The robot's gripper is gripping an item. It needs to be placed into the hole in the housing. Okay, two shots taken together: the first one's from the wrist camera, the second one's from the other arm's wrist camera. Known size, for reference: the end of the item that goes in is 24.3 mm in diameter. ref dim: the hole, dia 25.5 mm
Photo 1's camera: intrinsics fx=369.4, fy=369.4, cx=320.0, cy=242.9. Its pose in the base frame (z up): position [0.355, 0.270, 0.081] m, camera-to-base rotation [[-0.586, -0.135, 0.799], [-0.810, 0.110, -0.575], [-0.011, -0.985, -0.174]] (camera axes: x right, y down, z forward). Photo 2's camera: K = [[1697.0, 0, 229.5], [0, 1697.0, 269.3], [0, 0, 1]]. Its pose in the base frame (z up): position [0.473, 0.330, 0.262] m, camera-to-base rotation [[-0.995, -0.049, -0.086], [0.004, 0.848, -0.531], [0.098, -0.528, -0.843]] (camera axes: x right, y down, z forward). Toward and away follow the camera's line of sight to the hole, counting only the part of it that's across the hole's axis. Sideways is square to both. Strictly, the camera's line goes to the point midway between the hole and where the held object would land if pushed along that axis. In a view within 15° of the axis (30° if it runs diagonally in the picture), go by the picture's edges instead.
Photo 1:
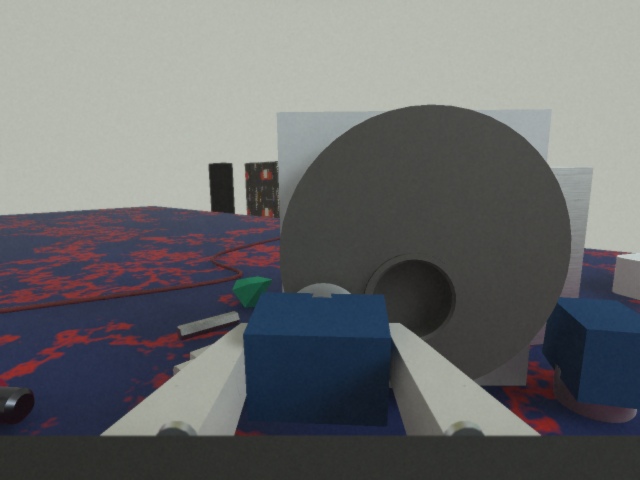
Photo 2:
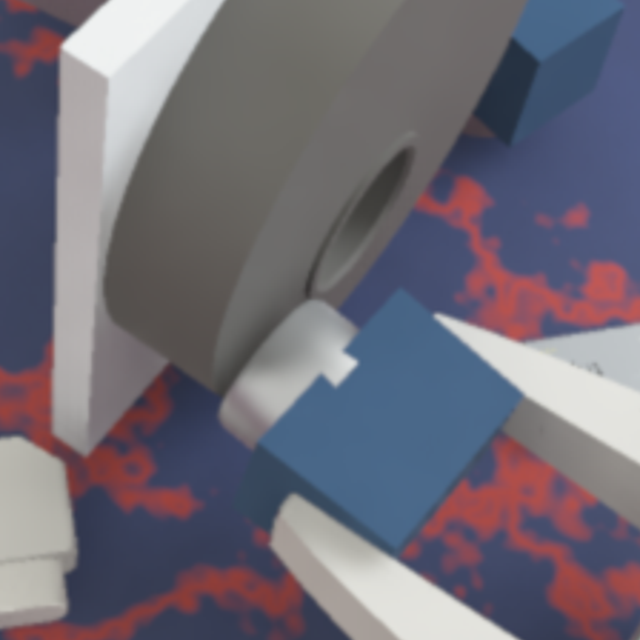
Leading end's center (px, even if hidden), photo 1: (324, 318)
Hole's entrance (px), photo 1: (412, 301)
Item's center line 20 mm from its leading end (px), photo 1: (320, 350)
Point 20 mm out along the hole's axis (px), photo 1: (431, 326)
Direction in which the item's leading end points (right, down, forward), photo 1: [0.06, -0.23, 0.97]
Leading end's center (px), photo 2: (267, 359)
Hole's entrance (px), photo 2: (366, 219)
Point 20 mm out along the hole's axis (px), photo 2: (473, 287)
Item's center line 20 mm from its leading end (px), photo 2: (370, 441)
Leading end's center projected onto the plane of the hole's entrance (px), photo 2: (261, 355)
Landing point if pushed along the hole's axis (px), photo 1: (323, 317)
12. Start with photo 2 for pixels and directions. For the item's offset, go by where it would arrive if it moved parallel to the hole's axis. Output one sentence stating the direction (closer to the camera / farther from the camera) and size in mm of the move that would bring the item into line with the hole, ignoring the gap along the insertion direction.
Move it 10.3 mm farther from the camera.
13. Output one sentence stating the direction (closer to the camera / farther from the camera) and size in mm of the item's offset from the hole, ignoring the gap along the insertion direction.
The item is 10.3 mm closer to the camera.
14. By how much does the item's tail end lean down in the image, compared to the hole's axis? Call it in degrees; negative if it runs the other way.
+5
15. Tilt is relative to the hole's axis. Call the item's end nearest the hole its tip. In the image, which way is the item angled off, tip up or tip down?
Tip up
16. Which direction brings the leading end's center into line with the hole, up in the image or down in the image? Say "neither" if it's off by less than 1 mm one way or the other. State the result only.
Up
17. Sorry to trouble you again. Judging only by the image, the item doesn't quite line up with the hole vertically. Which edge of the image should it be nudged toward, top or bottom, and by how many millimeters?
Top, 26.6 mm
